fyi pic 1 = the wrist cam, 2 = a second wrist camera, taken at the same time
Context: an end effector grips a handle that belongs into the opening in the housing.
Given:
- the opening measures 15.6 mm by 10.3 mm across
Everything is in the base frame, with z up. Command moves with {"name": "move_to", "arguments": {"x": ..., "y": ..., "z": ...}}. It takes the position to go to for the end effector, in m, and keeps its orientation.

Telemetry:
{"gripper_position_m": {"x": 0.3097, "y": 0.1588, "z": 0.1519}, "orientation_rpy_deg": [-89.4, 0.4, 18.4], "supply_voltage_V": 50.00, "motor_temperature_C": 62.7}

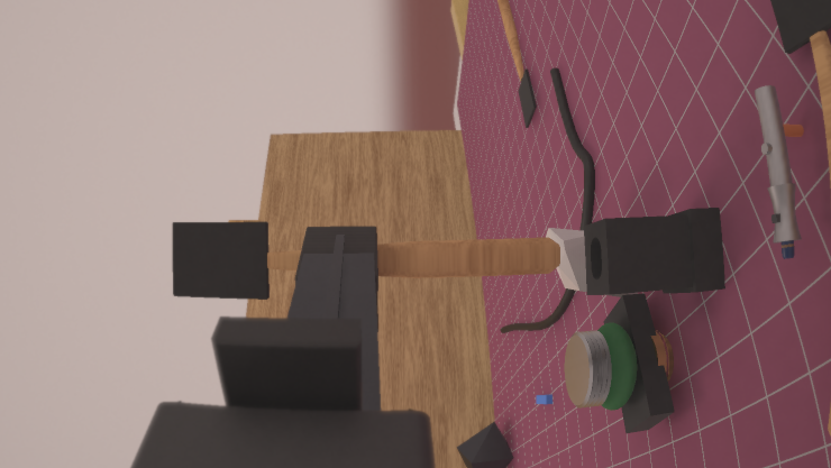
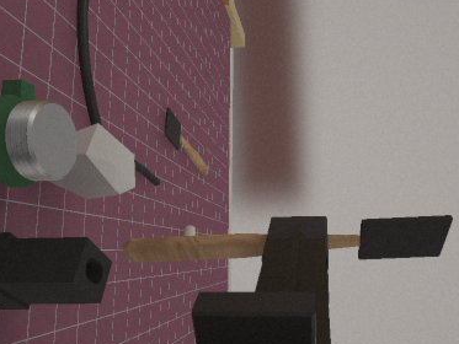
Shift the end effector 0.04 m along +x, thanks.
{"name": "move_to", "arguments": {"x": 0.3497, "y": 0.1588, "z": 0.1519}}
